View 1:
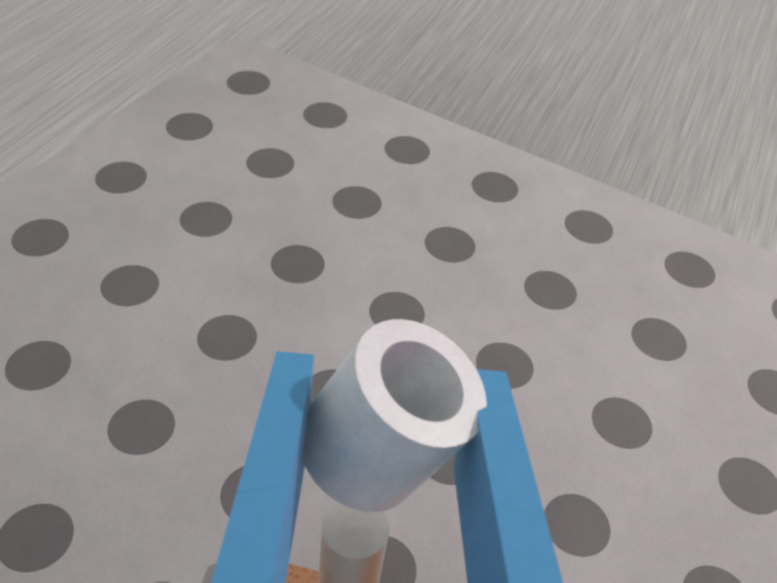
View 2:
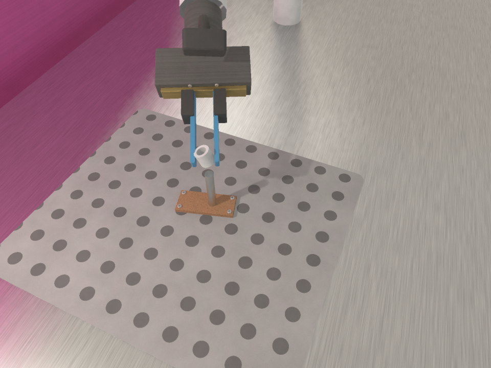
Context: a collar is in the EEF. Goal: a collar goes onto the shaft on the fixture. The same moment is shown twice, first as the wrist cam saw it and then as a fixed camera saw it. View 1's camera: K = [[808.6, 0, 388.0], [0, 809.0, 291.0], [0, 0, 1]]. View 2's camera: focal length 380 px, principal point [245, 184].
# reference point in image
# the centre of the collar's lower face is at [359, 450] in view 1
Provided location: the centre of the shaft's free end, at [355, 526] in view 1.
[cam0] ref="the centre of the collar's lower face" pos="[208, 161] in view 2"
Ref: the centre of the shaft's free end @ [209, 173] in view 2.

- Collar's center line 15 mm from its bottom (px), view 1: [405, 399]
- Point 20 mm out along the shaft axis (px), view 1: [363, 466]
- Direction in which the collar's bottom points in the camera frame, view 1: [-0.45, 0.60, 0.66]
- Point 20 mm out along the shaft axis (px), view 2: [207, 163]
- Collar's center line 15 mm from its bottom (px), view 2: [203, 153]
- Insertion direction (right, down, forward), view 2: [0.00, 0.66, 0.75]
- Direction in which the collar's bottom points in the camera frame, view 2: [0.37, 0.59, 0.72]
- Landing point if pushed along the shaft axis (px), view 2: [209, 174]
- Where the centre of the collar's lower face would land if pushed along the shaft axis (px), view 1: [350, 522]
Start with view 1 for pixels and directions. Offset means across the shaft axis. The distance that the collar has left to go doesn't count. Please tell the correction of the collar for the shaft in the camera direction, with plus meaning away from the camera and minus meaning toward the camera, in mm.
-0.7 mm
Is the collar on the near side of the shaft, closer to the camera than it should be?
No
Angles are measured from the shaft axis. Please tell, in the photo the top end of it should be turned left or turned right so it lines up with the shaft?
left
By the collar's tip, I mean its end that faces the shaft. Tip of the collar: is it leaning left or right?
Left.
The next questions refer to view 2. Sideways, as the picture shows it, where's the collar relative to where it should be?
Too far right
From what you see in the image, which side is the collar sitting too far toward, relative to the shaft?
The right
